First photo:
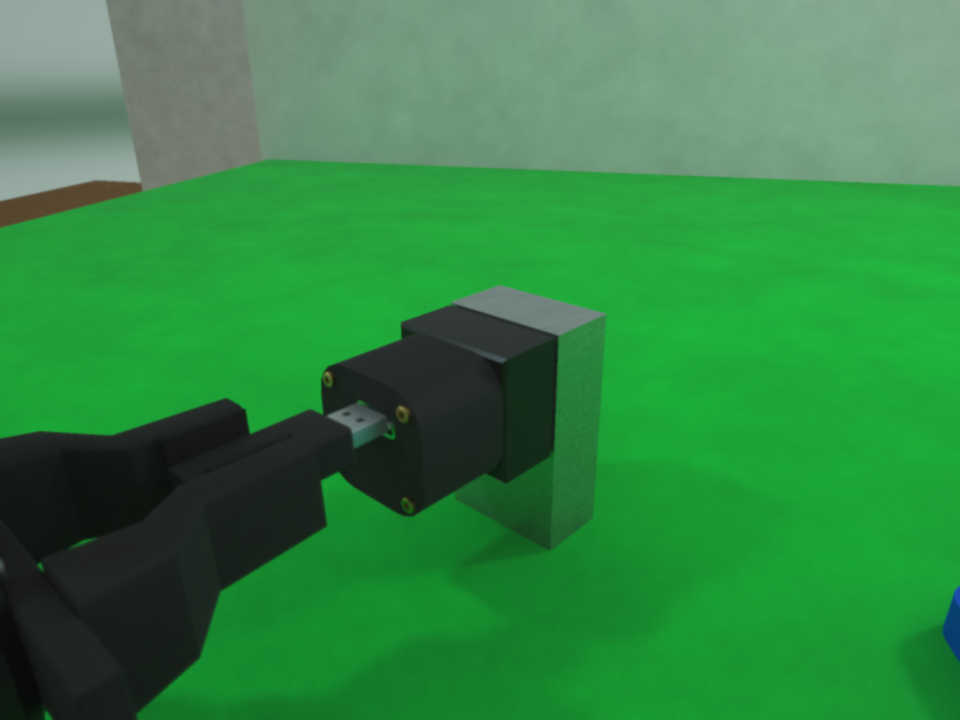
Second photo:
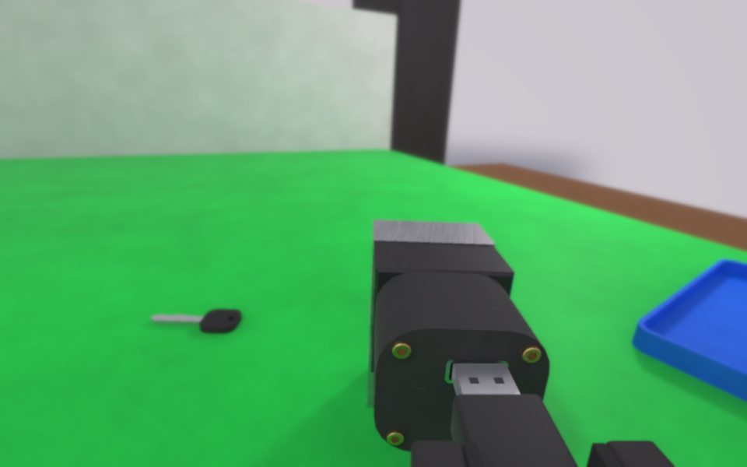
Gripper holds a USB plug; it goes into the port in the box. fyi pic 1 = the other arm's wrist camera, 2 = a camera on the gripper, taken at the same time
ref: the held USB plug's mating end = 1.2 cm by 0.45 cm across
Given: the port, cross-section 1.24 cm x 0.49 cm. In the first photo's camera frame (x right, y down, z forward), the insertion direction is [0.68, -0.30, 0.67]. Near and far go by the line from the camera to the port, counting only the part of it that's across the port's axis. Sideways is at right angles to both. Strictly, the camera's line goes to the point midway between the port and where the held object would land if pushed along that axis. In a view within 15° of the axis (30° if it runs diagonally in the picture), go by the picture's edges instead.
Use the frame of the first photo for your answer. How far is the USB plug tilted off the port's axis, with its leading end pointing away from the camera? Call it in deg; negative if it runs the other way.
0
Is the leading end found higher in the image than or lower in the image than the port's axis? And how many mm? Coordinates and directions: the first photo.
Higher, 1 mm
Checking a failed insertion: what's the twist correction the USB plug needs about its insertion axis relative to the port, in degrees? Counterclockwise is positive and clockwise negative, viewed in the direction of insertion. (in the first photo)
-2°
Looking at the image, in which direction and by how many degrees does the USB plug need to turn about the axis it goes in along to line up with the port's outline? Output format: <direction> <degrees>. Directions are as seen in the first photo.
clockwise 2
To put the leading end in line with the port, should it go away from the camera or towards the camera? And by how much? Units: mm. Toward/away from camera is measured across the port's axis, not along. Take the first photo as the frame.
Away, 1 mm
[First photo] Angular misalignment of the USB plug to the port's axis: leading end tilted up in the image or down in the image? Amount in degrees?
0°
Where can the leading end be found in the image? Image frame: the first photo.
(372, 417)
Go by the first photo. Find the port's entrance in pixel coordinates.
(375, 419)
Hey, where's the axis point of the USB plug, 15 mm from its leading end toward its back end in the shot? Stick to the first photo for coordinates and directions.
(322, 439)
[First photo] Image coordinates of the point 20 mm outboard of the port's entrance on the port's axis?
(308, 450)
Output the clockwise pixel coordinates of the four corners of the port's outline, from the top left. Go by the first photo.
(359, 403), (391, 418), (392, 436), (361, 420)
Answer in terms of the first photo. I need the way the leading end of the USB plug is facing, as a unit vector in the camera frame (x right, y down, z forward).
[0.68, -0.31, 0.67]
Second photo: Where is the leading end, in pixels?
(478, 370)
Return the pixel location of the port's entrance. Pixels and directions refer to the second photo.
(476, 372)
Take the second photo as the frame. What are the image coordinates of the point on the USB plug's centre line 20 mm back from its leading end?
(507, 447)
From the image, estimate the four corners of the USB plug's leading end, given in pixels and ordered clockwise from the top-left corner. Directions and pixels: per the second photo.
(452, 362), (505, 362), (503, 378), (451, 378)
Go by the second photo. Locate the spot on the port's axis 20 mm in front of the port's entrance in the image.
(504, 446)
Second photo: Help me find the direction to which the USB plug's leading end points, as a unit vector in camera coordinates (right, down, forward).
[0.00, -0.35, 0.94]
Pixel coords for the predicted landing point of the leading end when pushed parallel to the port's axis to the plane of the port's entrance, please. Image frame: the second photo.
(477, 367)
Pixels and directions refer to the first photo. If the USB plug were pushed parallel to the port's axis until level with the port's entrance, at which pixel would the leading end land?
(375, 415)
